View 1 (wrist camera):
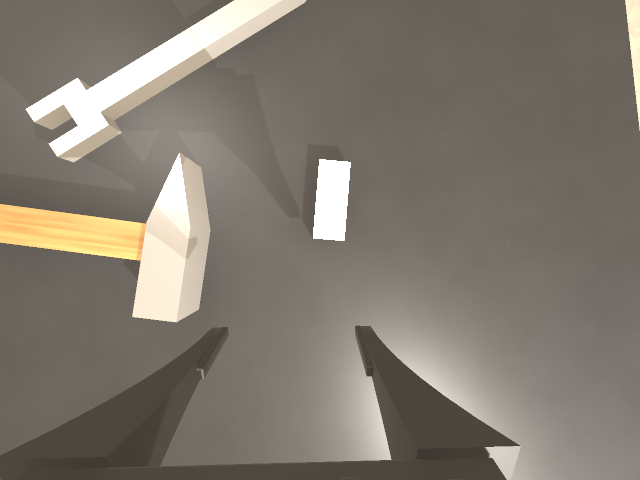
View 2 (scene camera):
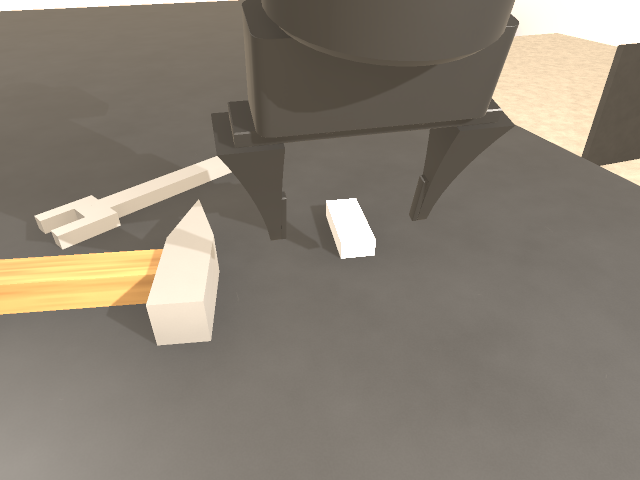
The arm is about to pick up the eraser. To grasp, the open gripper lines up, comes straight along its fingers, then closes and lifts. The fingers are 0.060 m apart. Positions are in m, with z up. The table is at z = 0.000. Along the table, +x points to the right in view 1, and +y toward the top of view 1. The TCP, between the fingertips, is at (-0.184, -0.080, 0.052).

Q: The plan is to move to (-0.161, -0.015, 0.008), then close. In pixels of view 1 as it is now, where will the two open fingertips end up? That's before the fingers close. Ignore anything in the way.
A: (288, 210) and (375, 210)

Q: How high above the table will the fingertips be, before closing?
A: 0.008 m

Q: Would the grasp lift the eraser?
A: Yes.

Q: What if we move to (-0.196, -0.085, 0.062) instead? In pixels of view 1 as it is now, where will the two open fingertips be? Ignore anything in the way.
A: (188, 353) and (330, 351)

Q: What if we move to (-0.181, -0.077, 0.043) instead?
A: (240, 318) and (356, 317)
